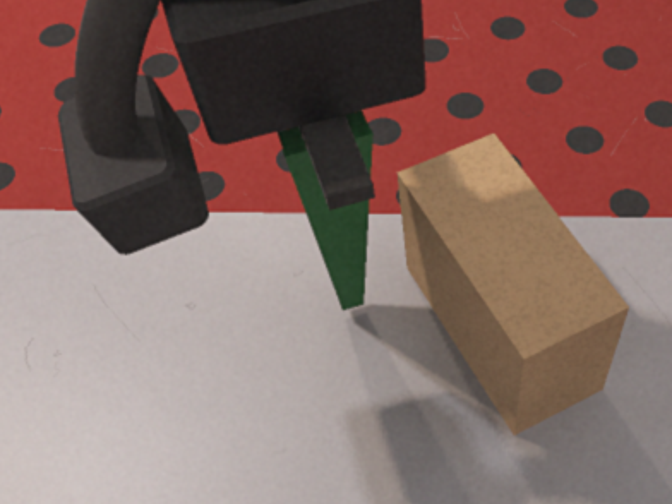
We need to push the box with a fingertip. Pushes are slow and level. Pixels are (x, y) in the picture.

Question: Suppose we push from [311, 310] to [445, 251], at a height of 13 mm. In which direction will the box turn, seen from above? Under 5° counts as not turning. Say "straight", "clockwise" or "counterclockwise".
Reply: clockwise
